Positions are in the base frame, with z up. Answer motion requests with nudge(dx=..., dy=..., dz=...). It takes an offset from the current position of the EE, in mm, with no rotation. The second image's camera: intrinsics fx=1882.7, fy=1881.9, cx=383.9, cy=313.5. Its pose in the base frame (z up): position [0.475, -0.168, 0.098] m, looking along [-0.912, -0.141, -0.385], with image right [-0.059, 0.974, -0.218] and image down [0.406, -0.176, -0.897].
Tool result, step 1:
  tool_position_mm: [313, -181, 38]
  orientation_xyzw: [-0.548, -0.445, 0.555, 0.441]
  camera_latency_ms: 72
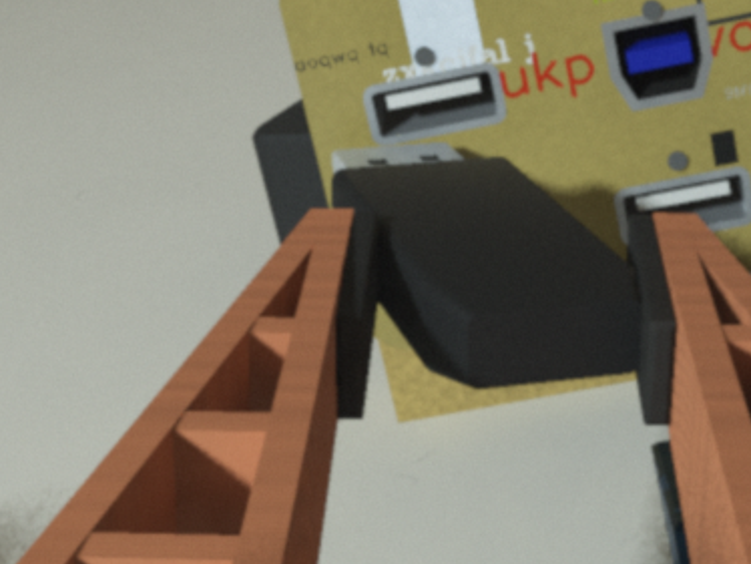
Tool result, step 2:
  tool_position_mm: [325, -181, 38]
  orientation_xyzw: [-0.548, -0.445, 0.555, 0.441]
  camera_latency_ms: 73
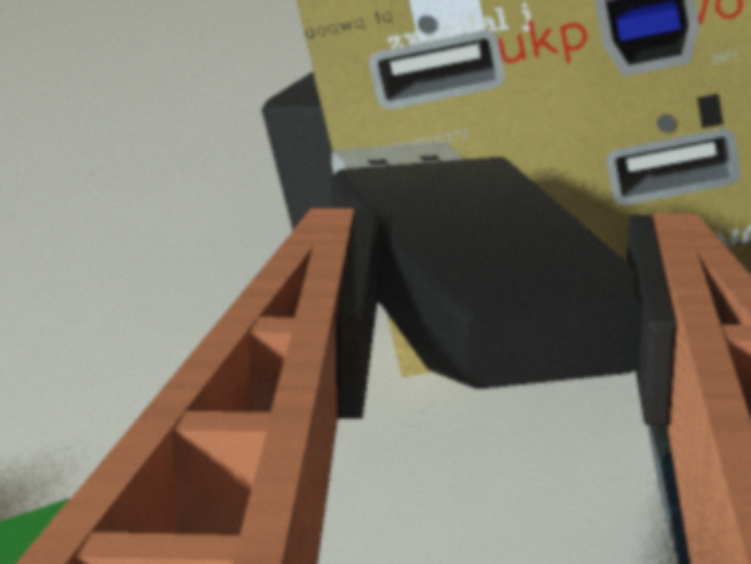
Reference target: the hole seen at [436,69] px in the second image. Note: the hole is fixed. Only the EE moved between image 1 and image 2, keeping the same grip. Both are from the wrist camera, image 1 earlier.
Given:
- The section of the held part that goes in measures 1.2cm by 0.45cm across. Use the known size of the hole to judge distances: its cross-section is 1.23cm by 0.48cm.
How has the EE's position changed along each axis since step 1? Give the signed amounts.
[12, 0, 0]
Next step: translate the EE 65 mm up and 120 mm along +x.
nudge(dx=120, dy=0, dz=65)
